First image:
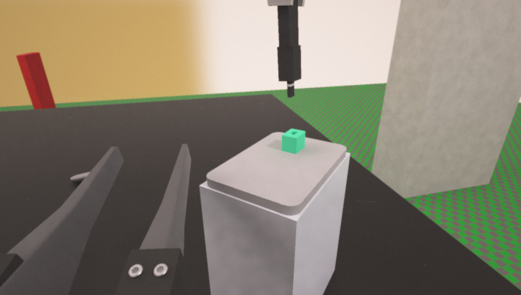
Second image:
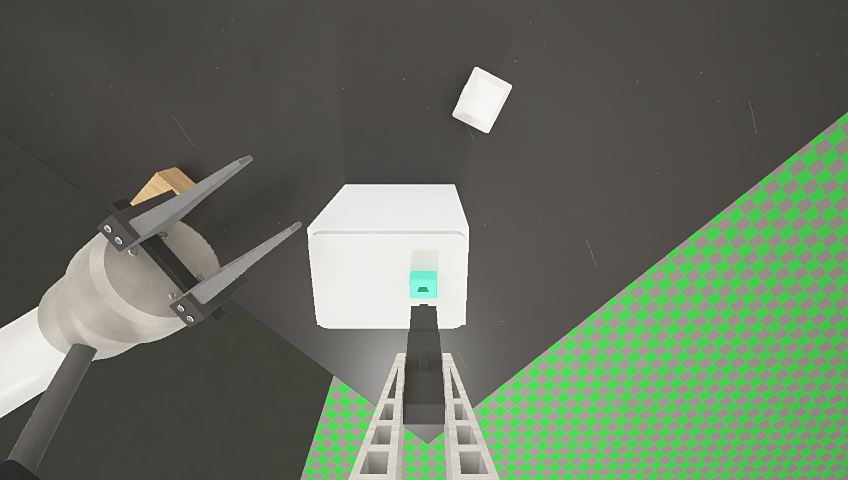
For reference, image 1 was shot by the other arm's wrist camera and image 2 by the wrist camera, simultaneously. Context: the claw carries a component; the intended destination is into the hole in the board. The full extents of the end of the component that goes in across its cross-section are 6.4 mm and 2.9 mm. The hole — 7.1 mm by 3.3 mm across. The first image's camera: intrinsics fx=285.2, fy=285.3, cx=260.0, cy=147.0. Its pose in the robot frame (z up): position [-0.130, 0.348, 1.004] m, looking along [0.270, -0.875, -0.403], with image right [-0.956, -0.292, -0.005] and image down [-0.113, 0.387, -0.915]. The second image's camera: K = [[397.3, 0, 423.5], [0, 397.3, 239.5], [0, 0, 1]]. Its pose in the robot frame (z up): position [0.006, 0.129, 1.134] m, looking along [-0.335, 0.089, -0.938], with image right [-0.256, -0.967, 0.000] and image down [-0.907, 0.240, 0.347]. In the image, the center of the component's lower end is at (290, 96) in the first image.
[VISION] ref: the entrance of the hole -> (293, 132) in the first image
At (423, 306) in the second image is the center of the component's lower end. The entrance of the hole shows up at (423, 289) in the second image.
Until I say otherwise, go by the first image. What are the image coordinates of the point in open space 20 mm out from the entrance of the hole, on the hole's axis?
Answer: (295, 106)

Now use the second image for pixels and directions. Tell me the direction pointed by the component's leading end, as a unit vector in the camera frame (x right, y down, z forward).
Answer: [0.00, -0.27, 0.96]

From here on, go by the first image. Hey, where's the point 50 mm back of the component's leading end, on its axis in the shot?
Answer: (288, 18)

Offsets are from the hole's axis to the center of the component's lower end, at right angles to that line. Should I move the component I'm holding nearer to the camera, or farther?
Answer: I should move it nearer.

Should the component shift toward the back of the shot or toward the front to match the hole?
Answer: Toward the front

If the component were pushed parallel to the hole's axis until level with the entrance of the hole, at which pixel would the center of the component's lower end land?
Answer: (289, 131)

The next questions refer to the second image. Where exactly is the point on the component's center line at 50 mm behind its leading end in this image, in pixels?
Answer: (423, 362)

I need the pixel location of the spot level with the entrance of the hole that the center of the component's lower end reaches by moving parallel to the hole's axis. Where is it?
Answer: (423, 283)

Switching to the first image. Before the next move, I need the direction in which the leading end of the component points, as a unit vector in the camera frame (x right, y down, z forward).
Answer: [0.07, 0.93, 0.36]

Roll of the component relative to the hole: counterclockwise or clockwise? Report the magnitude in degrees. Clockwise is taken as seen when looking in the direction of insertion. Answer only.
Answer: 0.0 deg

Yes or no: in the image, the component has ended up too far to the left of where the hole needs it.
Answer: Yes

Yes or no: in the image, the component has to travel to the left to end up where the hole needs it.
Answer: No

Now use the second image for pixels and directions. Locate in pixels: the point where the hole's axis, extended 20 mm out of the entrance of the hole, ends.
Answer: (422, 307)

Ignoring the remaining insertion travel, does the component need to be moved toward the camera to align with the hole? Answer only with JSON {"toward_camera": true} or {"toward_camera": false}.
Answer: {"toward_camera": false}

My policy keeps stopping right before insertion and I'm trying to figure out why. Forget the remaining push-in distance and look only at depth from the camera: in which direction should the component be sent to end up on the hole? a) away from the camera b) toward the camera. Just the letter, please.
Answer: a
